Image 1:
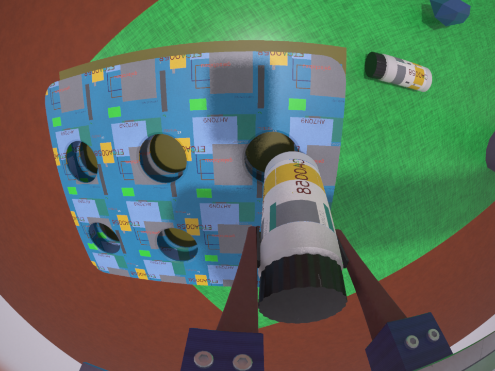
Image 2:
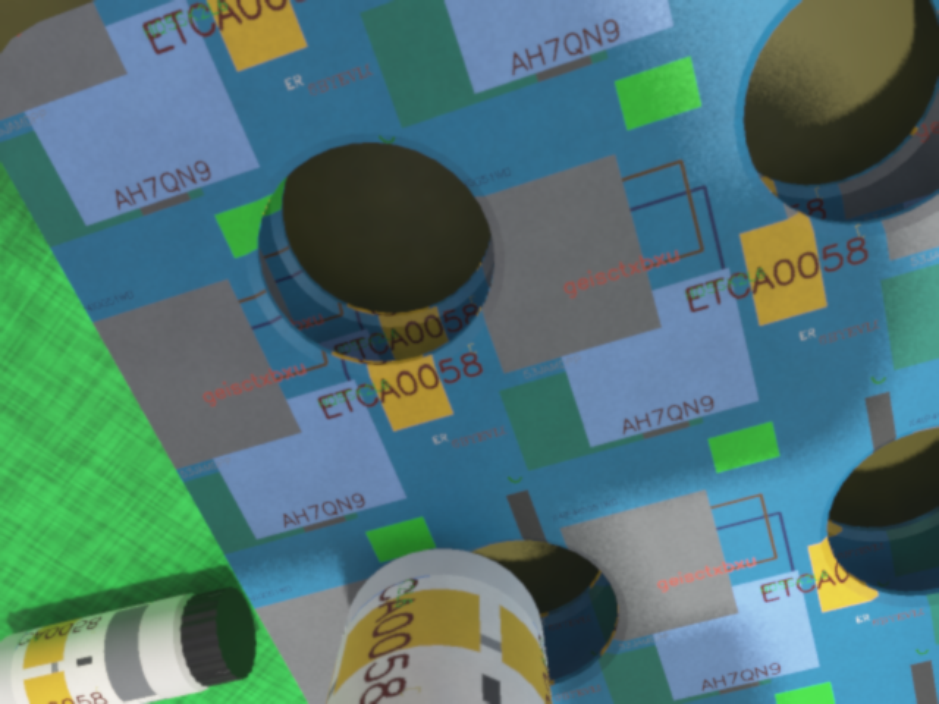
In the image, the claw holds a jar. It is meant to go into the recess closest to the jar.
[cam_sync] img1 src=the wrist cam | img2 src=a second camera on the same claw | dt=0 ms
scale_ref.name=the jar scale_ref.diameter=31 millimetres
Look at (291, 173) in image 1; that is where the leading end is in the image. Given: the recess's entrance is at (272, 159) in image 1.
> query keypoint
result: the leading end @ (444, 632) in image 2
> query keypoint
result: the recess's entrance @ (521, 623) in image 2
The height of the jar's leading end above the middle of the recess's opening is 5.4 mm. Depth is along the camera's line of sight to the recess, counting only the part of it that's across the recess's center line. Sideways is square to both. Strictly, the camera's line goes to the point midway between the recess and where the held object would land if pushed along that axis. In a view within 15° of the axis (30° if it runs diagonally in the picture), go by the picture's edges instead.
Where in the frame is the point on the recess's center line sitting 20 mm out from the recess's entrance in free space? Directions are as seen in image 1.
(275, 172)
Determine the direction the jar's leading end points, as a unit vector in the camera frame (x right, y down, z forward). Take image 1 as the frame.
[0.09, -0.58, 0.81]
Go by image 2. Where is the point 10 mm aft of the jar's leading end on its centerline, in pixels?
(442, 668)
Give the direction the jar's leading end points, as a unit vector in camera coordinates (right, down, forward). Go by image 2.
[0.00, -0.26, 0.96]
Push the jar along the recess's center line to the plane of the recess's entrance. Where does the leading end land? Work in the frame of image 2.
(445, 608)
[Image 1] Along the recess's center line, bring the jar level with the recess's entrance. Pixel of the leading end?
(290, 170)
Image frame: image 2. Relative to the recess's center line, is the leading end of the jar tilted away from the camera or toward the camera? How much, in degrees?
away, 12°
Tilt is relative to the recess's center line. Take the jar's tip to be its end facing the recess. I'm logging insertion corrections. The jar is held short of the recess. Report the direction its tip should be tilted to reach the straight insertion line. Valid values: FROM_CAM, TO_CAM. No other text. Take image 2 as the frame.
TO_CAM
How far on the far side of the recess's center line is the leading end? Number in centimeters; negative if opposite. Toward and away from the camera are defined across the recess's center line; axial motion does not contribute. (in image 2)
-0.31
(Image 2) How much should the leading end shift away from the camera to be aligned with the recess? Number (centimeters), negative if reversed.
0.31
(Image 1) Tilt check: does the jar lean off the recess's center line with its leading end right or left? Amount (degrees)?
right, 8°
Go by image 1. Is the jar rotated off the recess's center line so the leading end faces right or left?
right
